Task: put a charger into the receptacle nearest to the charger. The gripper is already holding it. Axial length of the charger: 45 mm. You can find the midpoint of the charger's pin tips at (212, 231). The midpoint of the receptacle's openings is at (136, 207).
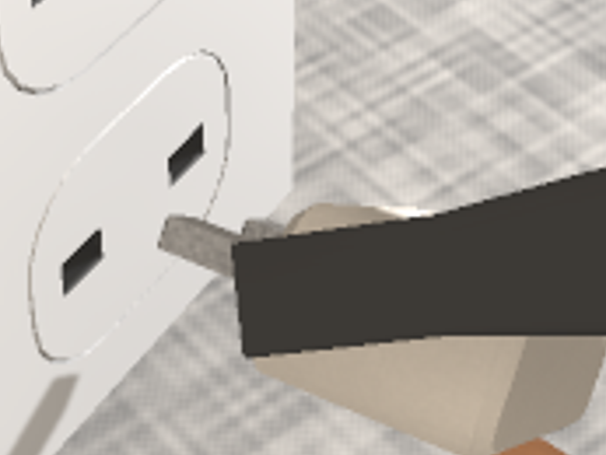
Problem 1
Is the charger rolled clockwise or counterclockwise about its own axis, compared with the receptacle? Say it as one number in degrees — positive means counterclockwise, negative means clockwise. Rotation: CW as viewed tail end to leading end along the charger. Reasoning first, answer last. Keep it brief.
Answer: Across its leading end, its midline runs from (207, 247) to (217, 216)
Matched to the receptacle, that would run from (213, 243) to (211, 219)
So it's rolled about 42° clockwise
Final answer: -42

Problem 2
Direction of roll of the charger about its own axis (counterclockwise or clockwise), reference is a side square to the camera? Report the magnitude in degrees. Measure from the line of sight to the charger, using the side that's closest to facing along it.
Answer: 8 degrees counterclockwise

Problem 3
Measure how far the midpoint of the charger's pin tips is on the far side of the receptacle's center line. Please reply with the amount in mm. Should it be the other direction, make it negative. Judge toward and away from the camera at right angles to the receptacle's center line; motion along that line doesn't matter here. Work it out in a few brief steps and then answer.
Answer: Leading end at (212, 231), receptacle at (136, 207)
Gap along the axis ≈ 11.5 mm
Pushed straight in, it lands at (134, 195)
Its miss has a component of 6.3 px to the near side
Scale that way ≈ 3.59 px/mm
Offset = 6.3 / 3.59 = 1.8 mm
Final answer: -1.8

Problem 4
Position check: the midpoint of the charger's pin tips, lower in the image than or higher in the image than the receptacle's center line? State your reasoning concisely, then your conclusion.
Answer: Leading end at (212, 231), receptacle at (136, 207)
Gap along the axis ≈ 11.5 mm
Pushed straight in, it lands at (134, 195)
Its miss has a component of 10.1 px toward the top of the picture
Scale that way ≈ 8.15 px/mm
Offset = 10.1 / 8.15 = 1.2 mm
Final answer: Higher
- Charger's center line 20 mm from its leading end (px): (360, 289)
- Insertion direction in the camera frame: [-0.85, -0.37, 0.38]
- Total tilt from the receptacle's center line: 3 degrees
